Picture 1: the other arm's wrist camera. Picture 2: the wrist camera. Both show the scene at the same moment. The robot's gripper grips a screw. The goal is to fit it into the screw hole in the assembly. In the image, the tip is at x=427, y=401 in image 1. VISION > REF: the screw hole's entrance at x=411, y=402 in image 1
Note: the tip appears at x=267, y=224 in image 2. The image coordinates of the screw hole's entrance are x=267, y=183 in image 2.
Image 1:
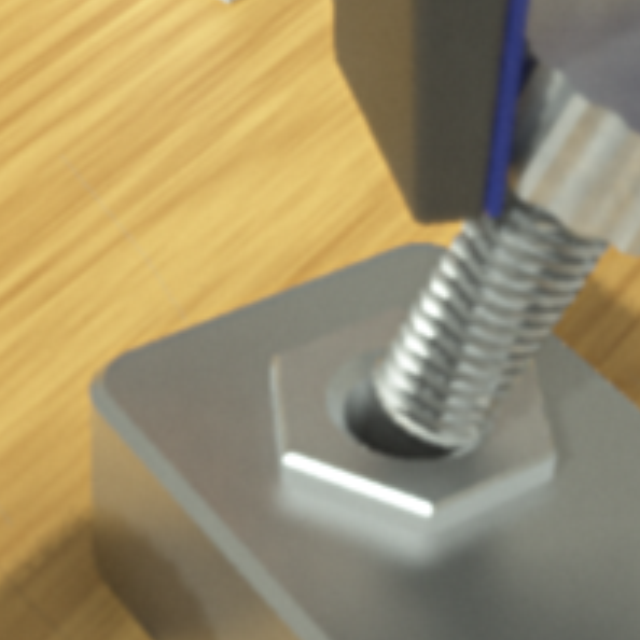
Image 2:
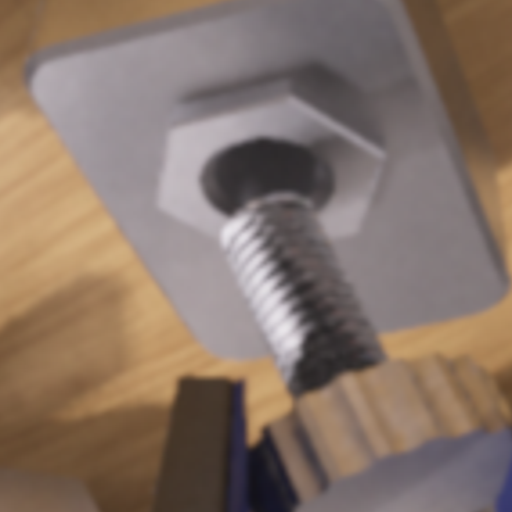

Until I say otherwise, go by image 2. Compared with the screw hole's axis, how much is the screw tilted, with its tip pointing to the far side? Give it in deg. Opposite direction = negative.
-3
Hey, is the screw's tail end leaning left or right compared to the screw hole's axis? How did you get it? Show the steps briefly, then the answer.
Tip at x=267, y=224
30 mm back along its center line: x=387, y=476
If it were straight, that would be at x=258, y=486
The difference has a component of 130.2 px right
At about 11.84 px/mm, that's 130.2 / 11.84 = 11.0 mm
Its tail end leans asin(11.0 / 30) = 22° that way, so its tip points left
Answer: right
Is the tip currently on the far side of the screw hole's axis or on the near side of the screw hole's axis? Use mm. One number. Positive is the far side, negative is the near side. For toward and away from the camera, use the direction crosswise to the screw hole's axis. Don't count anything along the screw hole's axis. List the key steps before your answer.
Image 2: tip at x=267, y=224, screw hole at x=267, y=183
Image 1: tip at x=427, y=401, screw hole at x=411, y=402
Let g be the gap along the axis, d the offset away from image 2's camera, and s the offset to the right in image 2
s ≈ 0.2 mm
In image 2 it looks 4.1 mm out along the axis: 0.74 g + 0.67 d = 4.1
In image 1 it looks 0.2 mm out along the axis: 0.75 g - 0.62 d + 0.22 s = 0.2
Solving: g = 2.8 mm, d = 3.1 mm
Answer: 3.1
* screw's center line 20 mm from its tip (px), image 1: x=555, y=203
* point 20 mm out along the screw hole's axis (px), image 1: x=436, y=193
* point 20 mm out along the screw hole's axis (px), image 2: x=261, y=347
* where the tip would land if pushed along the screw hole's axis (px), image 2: x=268, y=204
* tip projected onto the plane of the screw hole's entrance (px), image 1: x=424, y=428
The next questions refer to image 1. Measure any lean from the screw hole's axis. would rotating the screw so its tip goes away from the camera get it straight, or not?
yes
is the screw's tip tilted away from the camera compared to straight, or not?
no
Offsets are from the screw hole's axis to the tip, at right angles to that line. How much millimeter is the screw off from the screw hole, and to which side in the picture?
1.2 mm to the right
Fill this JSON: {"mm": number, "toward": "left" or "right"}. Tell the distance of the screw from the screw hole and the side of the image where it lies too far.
{"mm": 1.2, "toward": "right"}
